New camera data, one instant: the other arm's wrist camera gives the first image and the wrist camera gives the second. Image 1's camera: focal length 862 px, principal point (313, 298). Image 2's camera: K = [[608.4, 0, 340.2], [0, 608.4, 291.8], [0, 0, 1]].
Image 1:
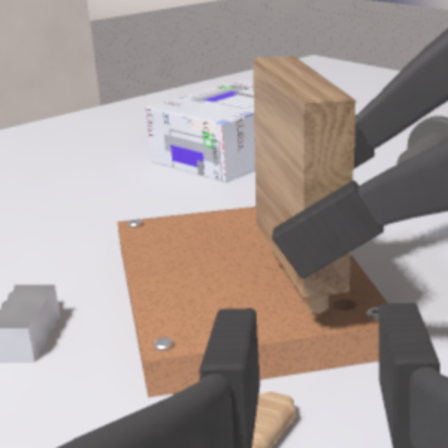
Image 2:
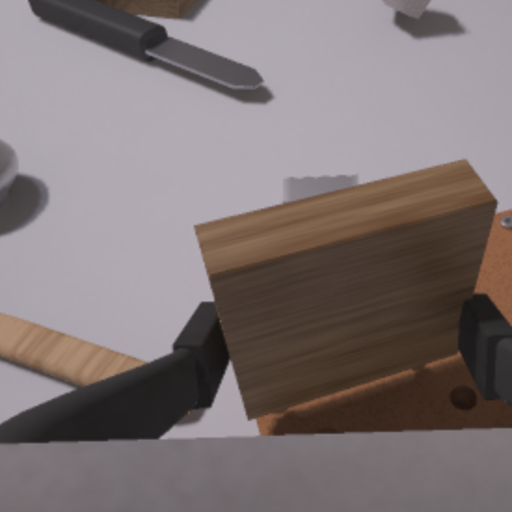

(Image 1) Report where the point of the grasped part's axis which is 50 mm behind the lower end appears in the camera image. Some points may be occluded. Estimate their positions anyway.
(299, 95)
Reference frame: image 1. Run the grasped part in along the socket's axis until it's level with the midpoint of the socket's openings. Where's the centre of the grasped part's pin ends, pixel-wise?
(298, 295)
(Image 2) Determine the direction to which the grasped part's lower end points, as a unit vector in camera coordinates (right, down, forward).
[0.01, 0.62, 0.78]
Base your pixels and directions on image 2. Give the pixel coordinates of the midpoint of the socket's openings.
(396, 418)
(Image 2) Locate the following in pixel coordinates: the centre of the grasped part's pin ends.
(347, 382)
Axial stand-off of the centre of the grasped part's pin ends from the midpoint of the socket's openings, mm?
4.6 mm
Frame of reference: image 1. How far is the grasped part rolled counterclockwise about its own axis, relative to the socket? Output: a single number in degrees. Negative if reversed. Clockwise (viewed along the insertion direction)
1.4
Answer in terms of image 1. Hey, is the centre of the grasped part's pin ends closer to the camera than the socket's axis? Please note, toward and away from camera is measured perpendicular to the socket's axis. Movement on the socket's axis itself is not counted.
Yes
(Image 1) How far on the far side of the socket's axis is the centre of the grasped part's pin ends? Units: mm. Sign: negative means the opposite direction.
-10.9
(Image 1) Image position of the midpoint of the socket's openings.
(326, 277)
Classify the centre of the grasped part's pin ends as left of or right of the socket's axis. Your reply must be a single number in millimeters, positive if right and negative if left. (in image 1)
-7.8
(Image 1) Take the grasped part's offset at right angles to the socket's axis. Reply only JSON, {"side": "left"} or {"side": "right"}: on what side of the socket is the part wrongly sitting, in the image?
{"side": "left"}
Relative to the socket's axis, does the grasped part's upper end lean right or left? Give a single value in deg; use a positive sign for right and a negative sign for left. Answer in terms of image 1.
1.3
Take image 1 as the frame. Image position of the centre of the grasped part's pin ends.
(298, 280)
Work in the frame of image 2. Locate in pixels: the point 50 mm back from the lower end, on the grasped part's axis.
(348, 231)
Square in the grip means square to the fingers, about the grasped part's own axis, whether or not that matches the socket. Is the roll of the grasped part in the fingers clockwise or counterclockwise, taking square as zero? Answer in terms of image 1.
Counterclockwise
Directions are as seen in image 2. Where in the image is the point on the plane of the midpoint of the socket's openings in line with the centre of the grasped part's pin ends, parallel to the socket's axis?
(347, 392)
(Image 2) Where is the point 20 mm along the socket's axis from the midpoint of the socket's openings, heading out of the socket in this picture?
(401, 372)
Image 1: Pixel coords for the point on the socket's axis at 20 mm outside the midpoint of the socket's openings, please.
(326, 211)
